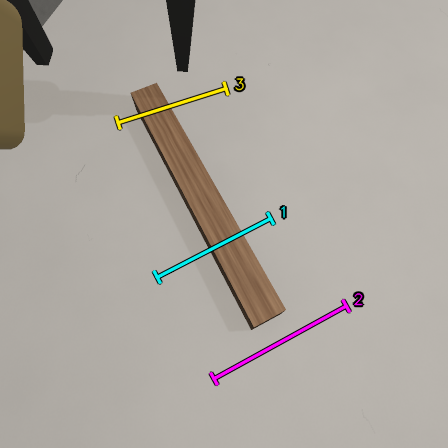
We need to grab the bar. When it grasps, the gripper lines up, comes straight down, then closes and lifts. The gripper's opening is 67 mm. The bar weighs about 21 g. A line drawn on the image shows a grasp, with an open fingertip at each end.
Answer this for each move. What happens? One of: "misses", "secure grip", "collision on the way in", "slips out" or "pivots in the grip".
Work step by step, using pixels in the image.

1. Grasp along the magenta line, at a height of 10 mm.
Open fingertips: [214, 378] and [346, 306]
Way in: clear.
Between the pads: nothing. They close 4 mm to the side of it.
Answer: misses
